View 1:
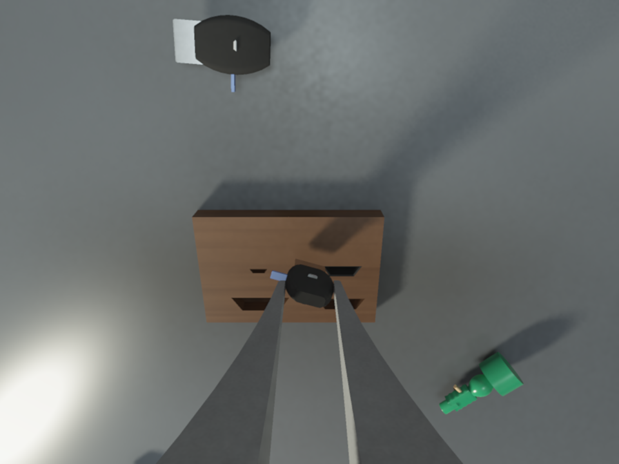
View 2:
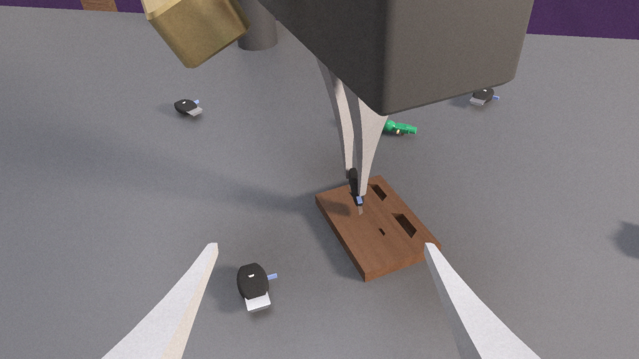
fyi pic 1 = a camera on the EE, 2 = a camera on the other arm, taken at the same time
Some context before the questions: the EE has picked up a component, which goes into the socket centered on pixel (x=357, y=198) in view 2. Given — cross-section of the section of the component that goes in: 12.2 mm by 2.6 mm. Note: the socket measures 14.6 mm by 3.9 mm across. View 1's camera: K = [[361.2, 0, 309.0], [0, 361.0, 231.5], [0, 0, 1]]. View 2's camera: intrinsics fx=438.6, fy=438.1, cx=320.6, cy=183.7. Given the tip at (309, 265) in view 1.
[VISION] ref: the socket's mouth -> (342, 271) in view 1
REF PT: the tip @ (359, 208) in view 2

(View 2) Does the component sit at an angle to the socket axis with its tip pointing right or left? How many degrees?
right, 7°
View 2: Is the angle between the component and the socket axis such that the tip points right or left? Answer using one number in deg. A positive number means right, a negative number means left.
7
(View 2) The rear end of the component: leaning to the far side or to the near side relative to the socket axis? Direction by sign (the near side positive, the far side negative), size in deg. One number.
3
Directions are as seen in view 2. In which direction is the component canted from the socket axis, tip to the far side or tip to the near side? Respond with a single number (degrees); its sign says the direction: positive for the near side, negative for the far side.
-3
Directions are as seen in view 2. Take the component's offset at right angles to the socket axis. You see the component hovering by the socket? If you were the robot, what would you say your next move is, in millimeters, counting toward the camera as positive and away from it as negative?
-14.2 mm
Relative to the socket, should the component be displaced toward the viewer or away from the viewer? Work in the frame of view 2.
Away from the viewer
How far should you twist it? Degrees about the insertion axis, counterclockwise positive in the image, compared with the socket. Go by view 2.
+16
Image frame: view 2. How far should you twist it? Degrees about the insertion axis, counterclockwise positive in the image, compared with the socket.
+16
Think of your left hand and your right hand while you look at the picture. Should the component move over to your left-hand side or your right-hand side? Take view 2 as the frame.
It should move over to the left-hand side.
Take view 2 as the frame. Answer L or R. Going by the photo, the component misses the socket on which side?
R
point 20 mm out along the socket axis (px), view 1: (346, 298)
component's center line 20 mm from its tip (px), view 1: (309, 286)
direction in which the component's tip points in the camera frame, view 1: [-0.01, -0.27, 0.96]
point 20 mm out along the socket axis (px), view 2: (357, 174)
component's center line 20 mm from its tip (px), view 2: (355, 185)
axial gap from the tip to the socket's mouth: 3.6 mm
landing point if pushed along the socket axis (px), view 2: (359, 212)
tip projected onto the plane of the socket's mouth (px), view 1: (309, 261)
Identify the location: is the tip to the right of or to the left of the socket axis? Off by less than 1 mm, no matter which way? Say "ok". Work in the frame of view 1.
left
